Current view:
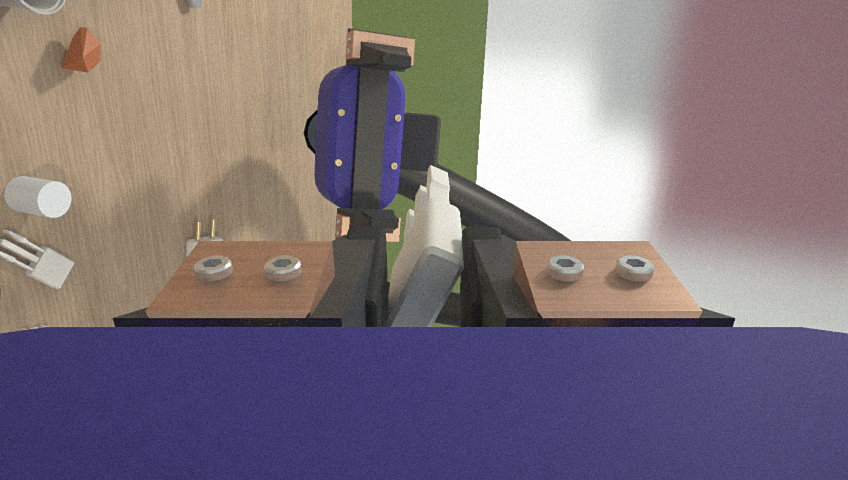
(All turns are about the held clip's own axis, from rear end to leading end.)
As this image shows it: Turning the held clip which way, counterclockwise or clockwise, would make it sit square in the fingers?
Counterclockwise
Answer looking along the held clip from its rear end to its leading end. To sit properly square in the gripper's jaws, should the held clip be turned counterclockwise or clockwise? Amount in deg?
Counterclockwise, 24 deg
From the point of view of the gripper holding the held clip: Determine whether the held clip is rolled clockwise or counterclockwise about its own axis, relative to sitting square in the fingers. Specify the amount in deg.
Clockwise, 24 deg
